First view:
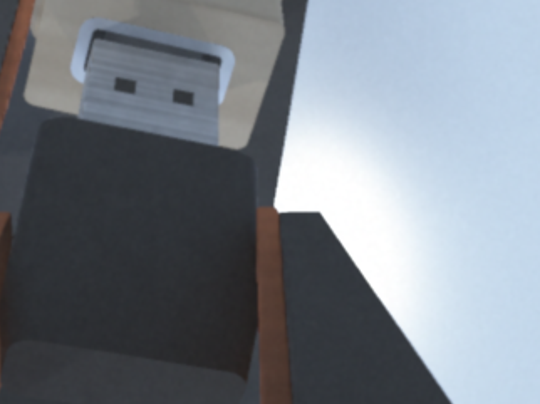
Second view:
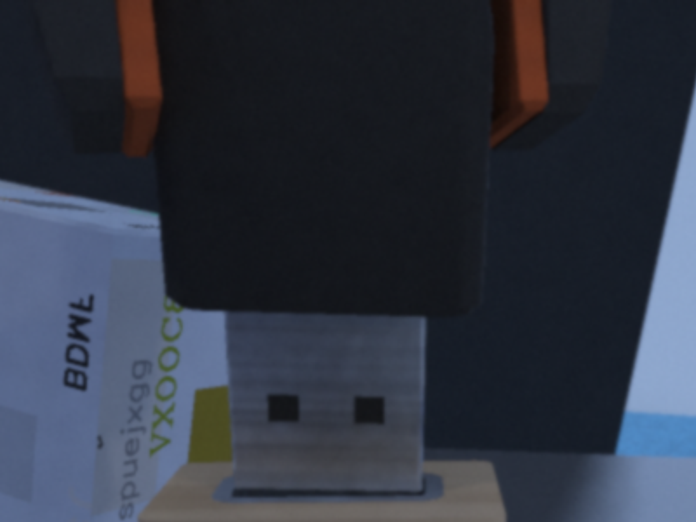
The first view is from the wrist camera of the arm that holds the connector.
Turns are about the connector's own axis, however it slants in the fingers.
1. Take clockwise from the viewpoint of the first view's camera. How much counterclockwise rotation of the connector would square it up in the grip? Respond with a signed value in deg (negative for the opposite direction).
17
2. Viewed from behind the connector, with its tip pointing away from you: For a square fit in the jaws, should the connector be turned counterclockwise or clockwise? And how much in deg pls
counterclockwise, 17 deg
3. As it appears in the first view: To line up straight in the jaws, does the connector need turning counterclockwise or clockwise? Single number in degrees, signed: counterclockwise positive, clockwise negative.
17
